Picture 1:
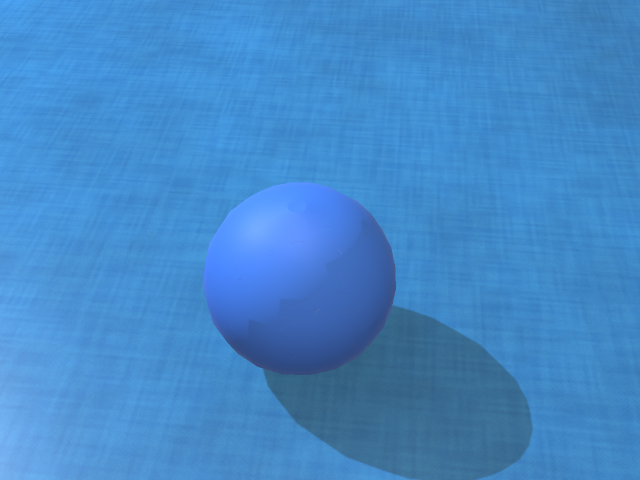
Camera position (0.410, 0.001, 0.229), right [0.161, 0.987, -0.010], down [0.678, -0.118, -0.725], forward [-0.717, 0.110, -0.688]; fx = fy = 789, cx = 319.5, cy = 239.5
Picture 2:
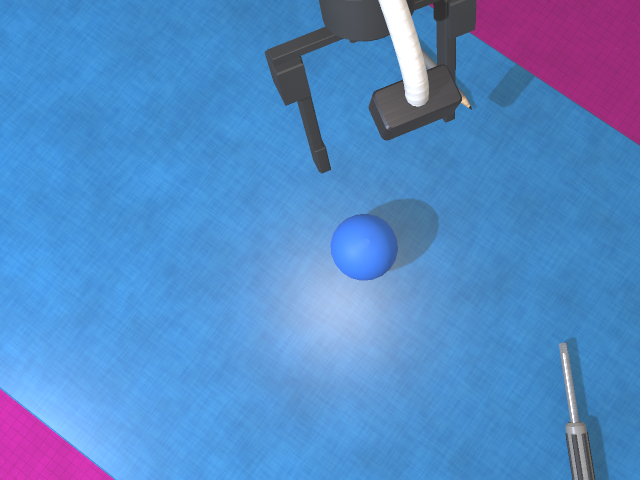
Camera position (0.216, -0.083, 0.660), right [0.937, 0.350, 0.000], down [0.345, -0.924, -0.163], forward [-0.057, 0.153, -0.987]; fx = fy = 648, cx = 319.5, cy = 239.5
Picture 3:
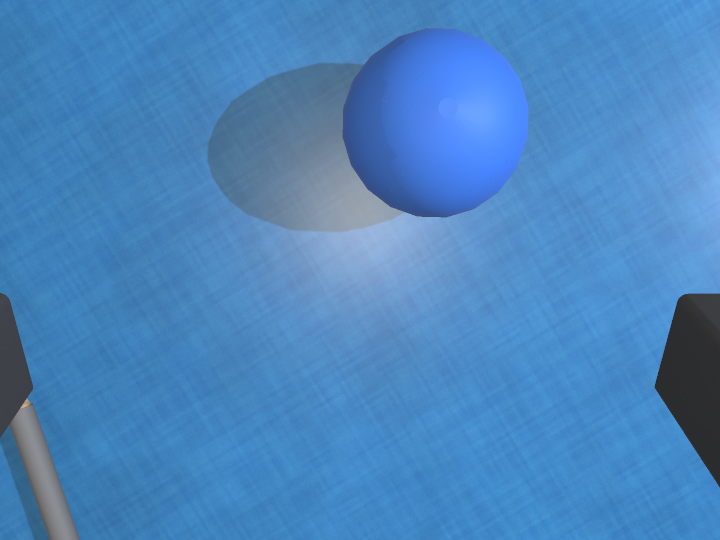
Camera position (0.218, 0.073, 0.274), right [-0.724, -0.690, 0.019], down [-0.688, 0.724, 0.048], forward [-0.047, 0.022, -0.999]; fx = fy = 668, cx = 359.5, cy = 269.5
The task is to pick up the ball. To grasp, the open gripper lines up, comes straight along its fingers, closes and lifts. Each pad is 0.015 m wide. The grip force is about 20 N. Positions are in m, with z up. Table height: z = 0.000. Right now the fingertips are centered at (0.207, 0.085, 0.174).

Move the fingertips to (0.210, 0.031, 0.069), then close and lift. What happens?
The fingers miss it, and close on air.

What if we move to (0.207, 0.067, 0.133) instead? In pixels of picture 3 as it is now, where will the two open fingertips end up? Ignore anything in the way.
(177, 249) and (632, 250)

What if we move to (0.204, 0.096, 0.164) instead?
(19, 395) and (596, 394)
